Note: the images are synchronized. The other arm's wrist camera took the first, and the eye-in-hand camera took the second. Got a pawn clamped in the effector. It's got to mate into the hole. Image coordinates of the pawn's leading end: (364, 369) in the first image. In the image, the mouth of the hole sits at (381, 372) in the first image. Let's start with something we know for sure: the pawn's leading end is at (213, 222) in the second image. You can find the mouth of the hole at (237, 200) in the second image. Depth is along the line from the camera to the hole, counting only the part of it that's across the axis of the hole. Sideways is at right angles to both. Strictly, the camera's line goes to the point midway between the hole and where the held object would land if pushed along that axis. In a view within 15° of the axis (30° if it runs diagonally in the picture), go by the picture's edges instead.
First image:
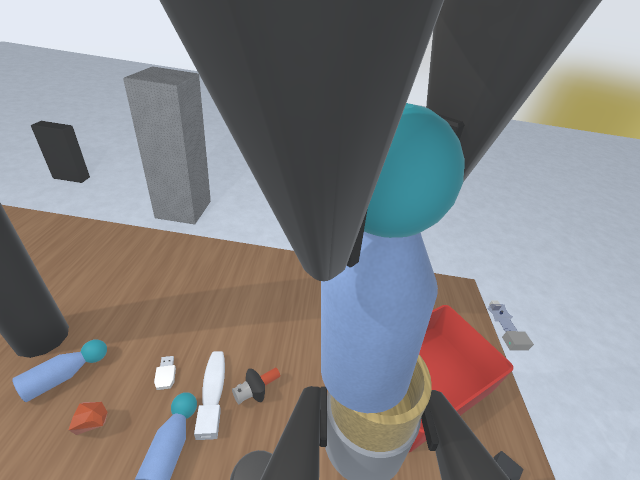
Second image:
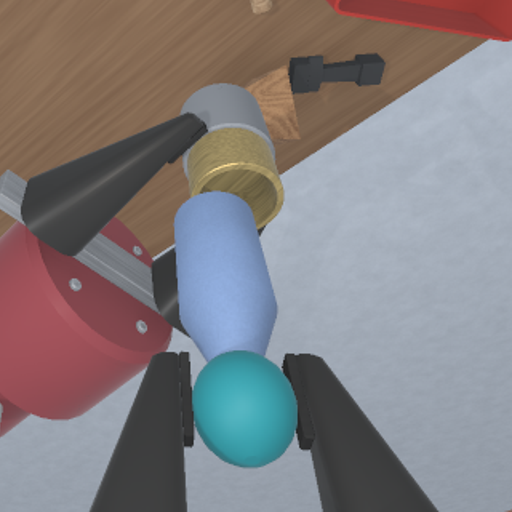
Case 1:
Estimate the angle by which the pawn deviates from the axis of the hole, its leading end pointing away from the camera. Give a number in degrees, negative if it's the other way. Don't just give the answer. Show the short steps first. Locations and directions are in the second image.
If it were straight, the pawn would be seen about 43° from end-on
It's seen about 41° from end-on
Its tail end leans 43 - 41 = 2° nearer to the camera, so its leading end points further from the camera
So: 2
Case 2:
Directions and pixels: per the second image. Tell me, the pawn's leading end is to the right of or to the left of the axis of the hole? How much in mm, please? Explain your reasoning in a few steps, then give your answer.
Leading end at (213, 222), hole at (237, 200)
Gap along the axis ≈ 11.9 mm
Pushed straight in, it lands at (210, 198)
Its miss has a component of 26.5 px to the left
Scale that way ≈ 2.94 px/mm
Offset = 26.5 / 2.94 = 9.0 mm
So: Left, 9.0 mm
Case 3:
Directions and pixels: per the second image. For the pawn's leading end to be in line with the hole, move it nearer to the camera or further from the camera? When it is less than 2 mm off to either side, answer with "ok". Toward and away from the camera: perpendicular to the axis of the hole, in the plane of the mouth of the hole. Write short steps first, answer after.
The second image: leading end at (213, 222), hole at (237, 200)
The first image: leading end at (364, 369), hole at (381, 372)
Let g be the gap along the axis, d the offset away from the second image's camera, and s the offset to the right in the second image
s ≈ -9.0 mm
In the second image it looks 5.4 mm out along the axis: 0.66 g + 0.75 d + 0.03 s = 5.4
In the first image it looks -4.9 mm across the axis (right is positive): 0.97 d + 0.23 s = -4.9
Solving: g = 11.9 mm, d = -2.9 mm
So: Further
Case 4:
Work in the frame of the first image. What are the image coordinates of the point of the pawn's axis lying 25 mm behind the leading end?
(372, 312)
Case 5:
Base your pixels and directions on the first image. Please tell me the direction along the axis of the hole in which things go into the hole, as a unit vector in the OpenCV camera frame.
[-0.01, 0.78, 0.63]
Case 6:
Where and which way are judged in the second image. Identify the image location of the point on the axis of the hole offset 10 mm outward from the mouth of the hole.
(241, 220)
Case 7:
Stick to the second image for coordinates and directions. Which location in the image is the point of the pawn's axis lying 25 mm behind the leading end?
(222, 280)
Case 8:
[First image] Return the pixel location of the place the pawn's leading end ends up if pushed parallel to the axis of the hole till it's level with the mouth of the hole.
(360, 389)
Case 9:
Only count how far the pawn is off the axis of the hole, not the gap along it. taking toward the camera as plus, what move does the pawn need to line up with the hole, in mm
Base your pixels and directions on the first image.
-7.9 mm
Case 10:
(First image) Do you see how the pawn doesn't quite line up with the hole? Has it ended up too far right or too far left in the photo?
It's ended up too far left.
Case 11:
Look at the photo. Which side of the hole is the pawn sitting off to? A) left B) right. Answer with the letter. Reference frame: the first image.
A
